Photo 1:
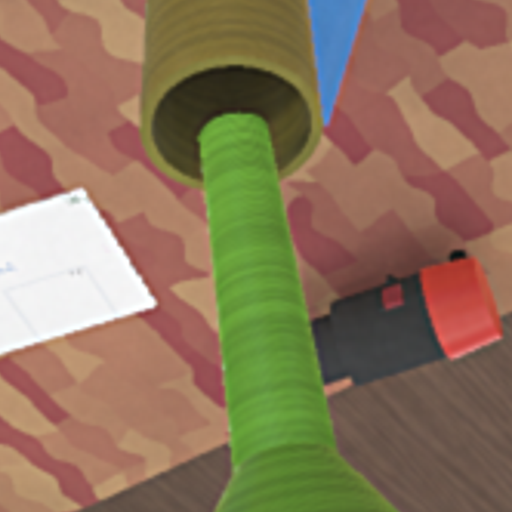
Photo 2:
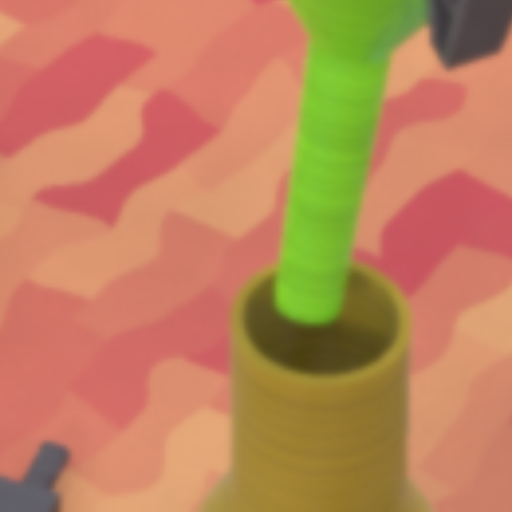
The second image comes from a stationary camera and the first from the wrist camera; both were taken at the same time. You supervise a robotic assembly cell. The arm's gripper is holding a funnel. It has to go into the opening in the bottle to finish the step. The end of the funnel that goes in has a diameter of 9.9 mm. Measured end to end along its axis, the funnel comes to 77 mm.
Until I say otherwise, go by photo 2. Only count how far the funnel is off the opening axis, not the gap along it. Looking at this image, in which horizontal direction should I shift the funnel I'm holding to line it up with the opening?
To the right.
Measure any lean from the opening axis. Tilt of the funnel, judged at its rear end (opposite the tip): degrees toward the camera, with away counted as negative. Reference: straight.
-9.4°
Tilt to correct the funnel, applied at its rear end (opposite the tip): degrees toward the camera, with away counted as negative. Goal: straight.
9.4°
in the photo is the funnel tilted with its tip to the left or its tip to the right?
left
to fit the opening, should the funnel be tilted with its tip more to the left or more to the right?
right
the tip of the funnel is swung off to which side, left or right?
left
